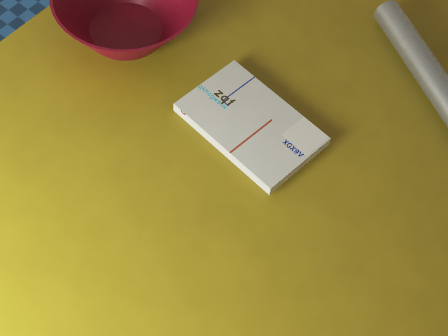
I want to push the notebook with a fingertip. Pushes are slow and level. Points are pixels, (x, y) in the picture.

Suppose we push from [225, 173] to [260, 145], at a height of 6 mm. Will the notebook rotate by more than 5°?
Yes.
